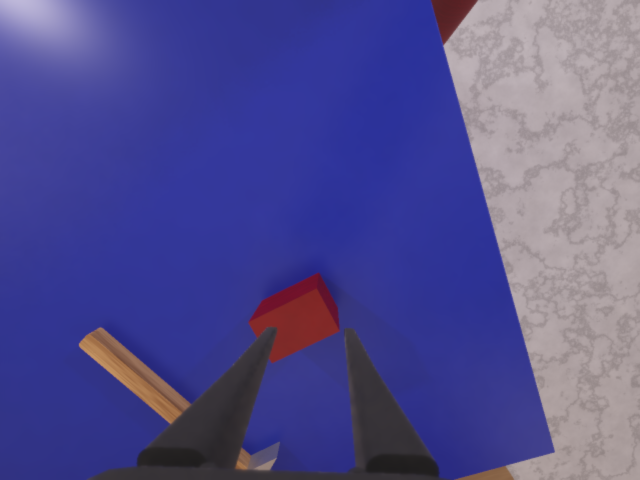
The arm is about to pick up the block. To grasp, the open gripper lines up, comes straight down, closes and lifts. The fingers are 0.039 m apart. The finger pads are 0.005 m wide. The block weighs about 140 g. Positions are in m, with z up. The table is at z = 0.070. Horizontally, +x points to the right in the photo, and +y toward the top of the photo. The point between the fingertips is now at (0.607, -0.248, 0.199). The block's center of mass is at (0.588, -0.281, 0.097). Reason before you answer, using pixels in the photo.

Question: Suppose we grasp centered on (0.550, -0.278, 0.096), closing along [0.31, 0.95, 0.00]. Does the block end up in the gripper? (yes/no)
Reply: Open fingertips: (251, 328) and (262, 291)
Their height above the table: 0.026 m
Way in: clear.
The fingers overlap it by 0.027 m from their tips.
They meet a corner or a slope.
That's too steep for friction to hold.
Answer: no
